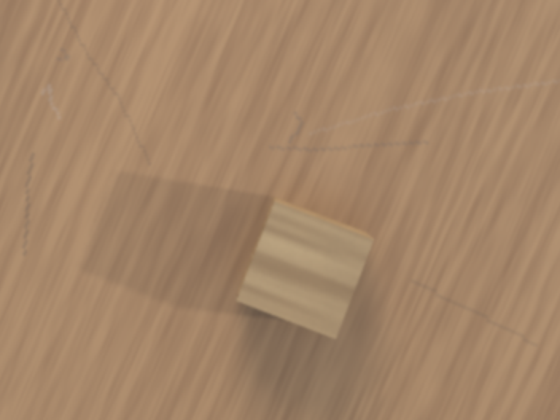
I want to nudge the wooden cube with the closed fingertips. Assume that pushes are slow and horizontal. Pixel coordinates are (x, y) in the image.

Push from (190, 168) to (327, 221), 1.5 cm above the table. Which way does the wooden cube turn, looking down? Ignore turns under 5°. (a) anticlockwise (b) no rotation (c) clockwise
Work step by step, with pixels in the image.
In the image, it goes mostly right.
The center of mass is at (303, 265).
The push's line passes above the center of mass.
Pushing right, above the center of mass, turns it clockwise.
Answer: c
